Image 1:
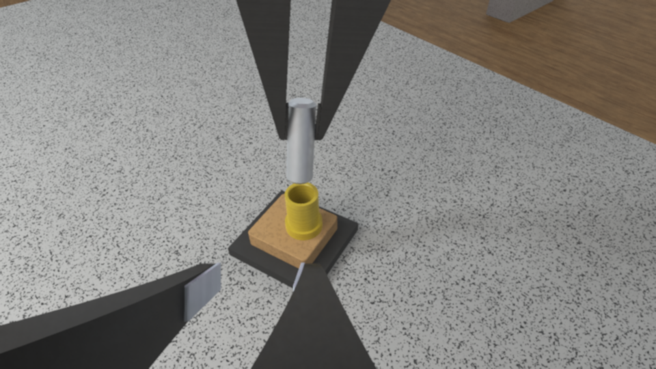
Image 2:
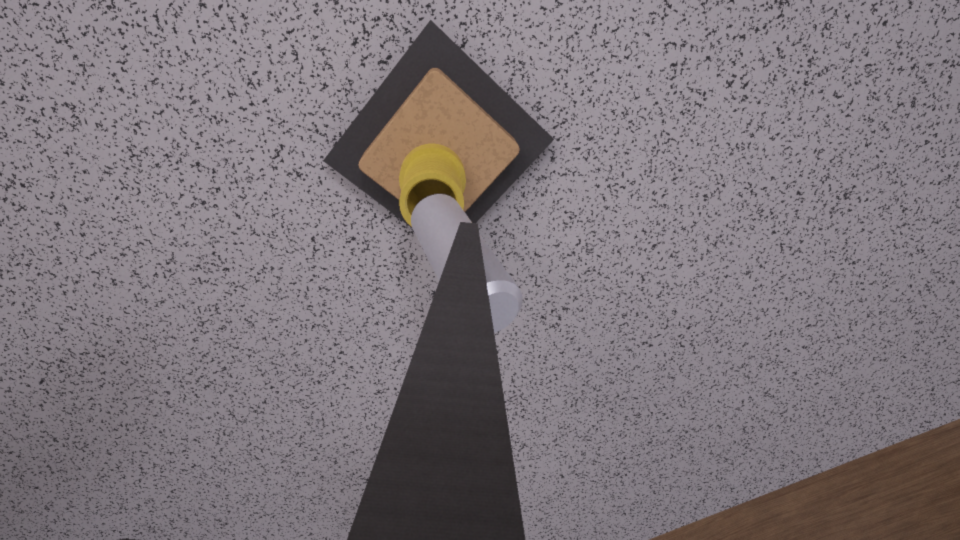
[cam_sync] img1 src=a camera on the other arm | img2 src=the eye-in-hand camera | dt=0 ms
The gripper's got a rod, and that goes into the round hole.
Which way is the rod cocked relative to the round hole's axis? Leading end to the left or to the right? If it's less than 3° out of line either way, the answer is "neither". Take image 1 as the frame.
left
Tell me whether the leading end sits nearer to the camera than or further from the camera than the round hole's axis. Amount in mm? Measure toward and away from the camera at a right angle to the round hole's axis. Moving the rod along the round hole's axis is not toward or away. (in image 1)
1.0 mm further
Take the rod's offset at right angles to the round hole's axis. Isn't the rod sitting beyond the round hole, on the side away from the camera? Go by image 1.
Yes
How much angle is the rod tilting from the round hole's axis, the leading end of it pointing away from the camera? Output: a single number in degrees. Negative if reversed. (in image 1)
-17
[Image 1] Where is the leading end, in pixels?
(299, 179)
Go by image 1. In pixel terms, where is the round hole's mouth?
(301, 193)
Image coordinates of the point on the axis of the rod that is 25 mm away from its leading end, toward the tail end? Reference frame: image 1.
(300, 143)
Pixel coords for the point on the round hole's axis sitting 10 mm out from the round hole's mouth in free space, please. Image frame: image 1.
(300, 182)
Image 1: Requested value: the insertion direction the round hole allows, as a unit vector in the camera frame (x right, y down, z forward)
[0.01, 0.71, 0.70]
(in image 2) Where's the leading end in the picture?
(434, 215)
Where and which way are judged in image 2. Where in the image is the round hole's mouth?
(431, 204)
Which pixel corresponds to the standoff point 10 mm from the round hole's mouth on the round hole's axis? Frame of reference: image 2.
(431, 214)
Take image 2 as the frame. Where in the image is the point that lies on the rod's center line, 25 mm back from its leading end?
(459, 255)
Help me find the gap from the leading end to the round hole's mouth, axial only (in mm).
11.8
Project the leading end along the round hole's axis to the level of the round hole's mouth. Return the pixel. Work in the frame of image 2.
(435, 202)
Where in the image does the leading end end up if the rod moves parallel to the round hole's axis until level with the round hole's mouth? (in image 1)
(300, 192)
